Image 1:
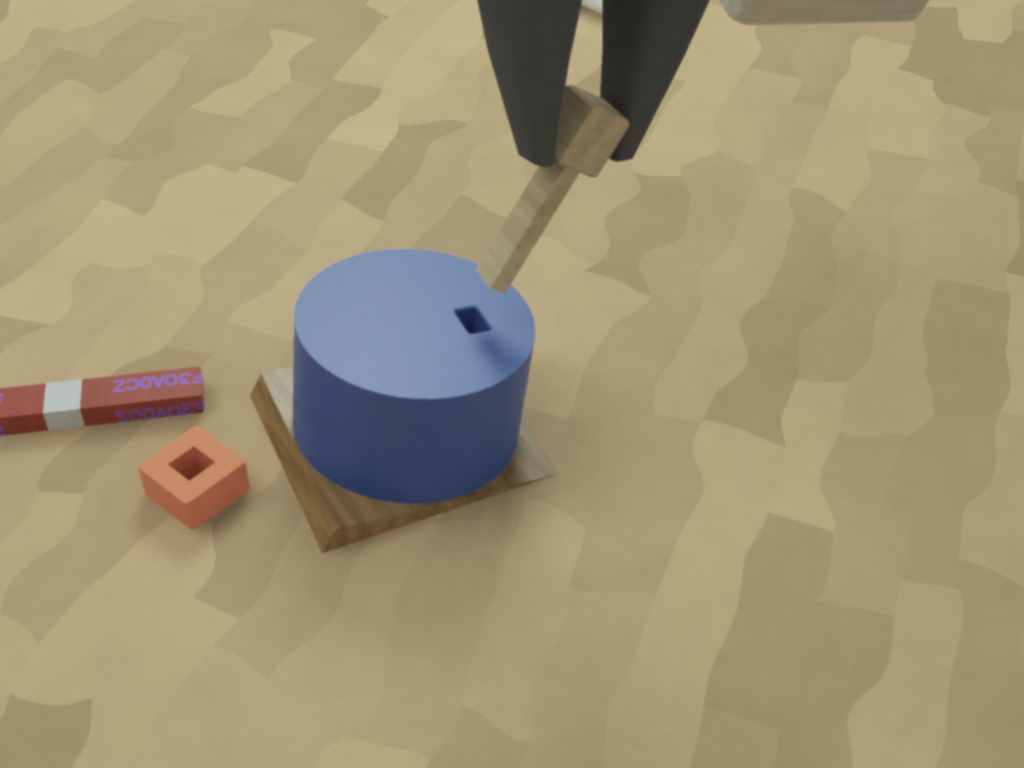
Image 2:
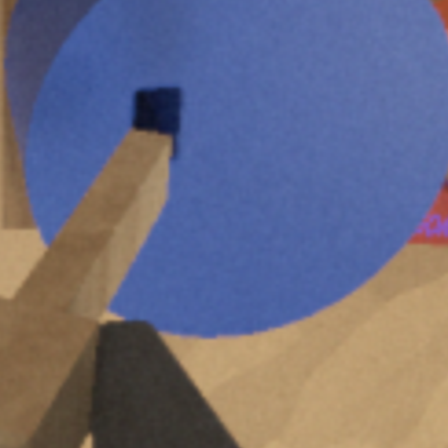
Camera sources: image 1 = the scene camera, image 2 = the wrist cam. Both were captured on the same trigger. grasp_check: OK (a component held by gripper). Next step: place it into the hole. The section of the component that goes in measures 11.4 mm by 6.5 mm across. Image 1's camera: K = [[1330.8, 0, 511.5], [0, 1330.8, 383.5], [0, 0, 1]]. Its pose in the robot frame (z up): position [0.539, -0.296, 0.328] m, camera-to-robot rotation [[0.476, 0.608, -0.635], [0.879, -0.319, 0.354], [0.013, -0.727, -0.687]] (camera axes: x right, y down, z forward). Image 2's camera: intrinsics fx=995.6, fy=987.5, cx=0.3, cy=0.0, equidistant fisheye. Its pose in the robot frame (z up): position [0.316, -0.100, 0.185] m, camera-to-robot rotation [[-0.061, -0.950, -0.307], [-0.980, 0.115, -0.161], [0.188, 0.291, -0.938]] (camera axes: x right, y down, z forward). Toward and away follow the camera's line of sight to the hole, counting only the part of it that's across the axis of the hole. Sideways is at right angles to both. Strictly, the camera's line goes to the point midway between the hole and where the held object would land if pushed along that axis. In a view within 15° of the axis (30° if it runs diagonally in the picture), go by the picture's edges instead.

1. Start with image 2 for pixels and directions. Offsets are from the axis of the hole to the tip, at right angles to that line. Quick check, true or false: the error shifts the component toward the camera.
True

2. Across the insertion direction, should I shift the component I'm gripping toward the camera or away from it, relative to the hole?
I should shift it away from the camera.

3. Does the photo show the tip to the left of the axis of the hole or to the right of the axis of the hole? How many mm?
4.1 mm left

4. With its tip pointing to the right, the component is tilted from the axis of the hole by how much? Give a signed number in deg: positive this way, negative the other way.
+26

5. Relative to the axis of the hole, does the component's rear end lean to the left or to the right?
Left

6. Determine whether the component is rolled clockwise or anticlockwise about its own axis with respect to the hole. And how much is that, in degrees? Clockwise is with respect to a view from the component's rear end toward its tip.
0°

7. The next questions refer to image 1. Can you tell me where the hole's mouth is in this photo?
x=472, y=319

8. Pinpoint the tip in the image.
x=490, y=281

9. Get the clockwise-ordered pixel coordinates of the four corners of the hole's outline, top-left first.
x=454, y=310, x=475, y=306, x=491, y=329, x=469, y=333

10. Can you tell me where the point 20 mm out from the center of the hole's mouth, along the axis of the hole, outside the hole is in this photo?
x=479, y=269

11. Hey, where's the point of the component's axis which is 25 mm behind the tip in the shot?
x=530, y=216

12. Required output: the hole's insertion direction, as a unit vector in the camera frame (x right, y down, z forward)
[-0.12, 0.75, 0.65]

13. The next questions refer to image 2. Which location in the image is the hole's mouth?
x=157, y=125

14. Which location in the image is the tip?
x=147, y=166

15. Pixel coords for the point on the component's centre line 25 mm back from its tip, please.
x=92, y=256

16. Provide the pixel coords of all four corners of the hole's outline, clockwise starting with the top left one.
x=135, y=90, x=183, y=88, x=177, y=159, x=131, y=161

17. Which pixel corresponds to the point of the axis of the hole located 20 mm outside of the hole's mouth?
x=186, y=182

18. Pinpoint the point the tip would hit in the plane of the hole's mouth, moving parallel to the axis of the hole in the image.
x=129, y=126

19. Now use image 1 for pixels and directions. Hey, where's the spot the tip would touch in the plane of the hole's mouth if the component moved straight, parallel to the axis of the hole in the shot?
x=485, y=317

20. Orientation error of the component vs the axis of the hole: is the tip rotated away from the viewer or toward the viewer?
Toward

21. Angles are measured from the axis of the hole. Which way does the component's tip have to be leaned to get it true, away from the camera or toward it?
Away

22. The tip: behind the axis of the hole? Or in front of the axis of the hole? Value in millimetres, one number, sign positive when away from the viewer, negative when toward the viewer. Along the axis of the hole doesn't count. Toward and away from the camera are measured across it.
+2.1

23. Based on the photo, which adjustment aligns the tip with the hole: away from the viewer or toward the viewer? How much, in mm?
2.1 mm toward
